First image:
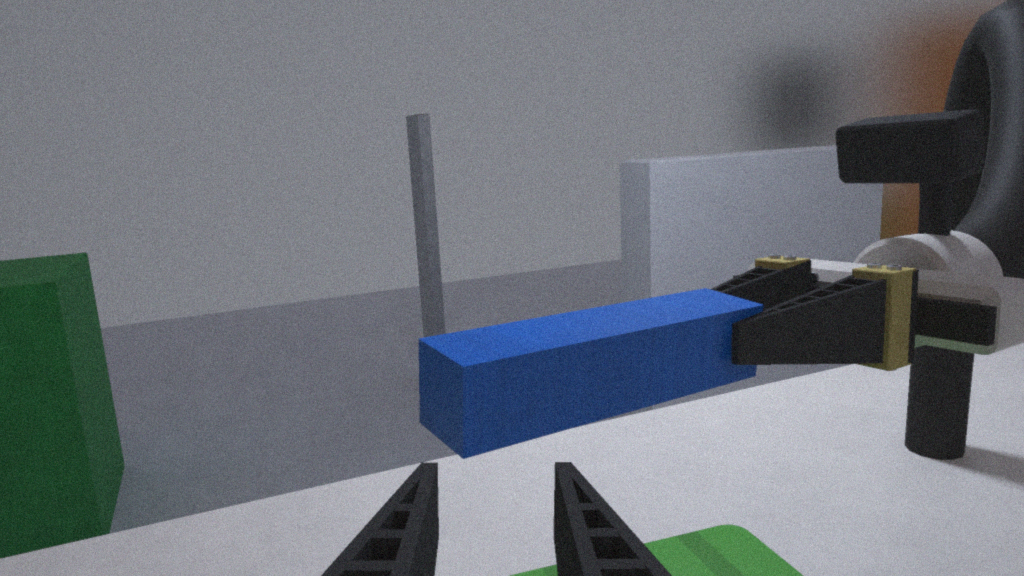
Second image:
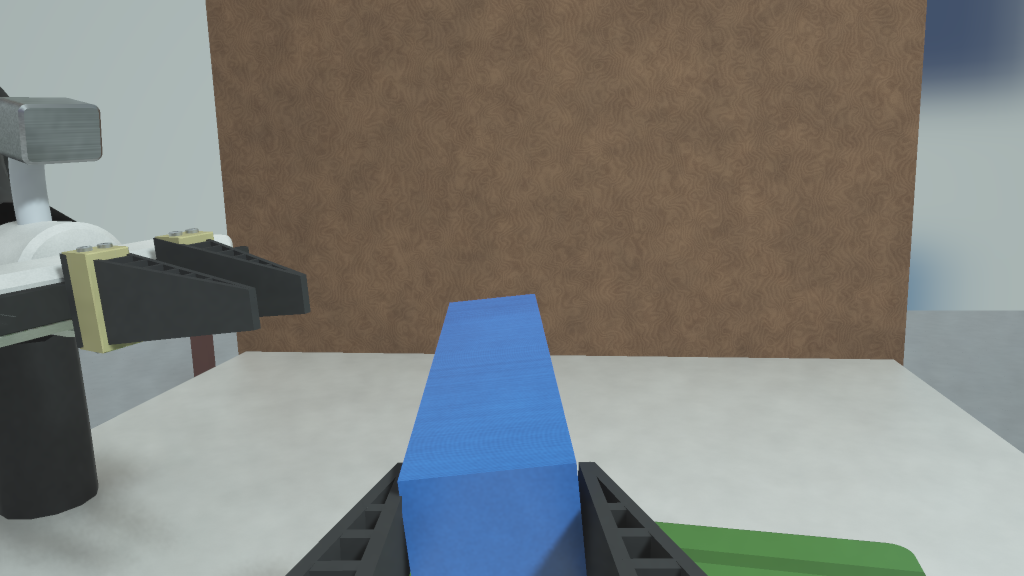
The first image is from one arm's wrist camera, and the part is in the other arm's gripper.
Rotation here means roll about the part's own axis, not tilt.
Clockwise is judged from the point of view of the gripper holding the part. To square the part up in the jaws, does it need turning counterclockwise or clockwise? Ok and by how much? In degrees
6.2 deg clockwise
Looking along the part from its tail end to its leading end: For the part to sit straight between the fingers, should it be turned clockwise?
yes
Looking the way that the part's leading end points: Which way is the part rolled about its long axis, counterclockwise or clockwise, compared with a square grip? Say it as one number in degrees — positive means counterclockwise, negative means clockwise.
6.2
